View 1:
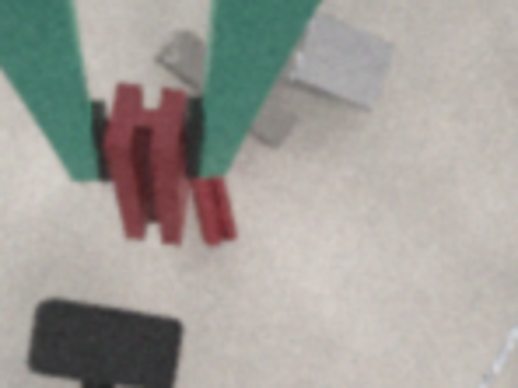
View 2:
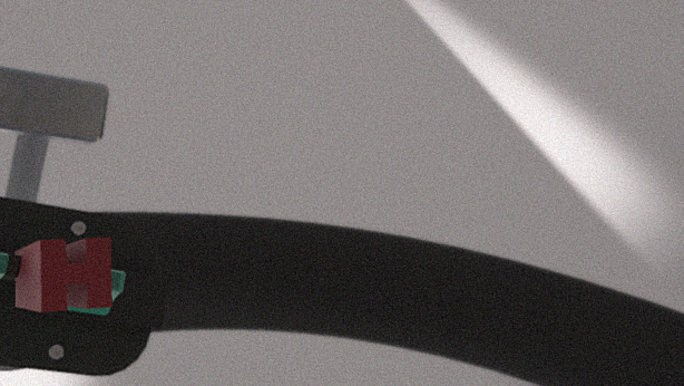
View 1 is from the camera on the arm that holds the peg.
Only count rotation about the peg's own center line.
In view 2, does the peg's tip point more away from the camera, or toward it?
Toward
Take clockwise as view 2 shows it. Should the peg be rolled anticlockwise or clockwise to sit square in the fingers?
Clockwise
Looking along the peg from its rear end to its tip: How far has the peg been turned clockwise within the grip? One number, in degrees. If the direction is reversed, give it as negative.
12
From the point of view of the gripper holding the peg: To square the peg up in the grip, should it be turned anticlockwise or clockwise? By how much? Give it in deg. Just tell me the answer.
12 degrees anticlockwise
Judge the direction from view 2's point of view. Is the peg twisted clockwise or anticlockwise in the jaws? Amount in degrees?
12 degrees anticlockwise
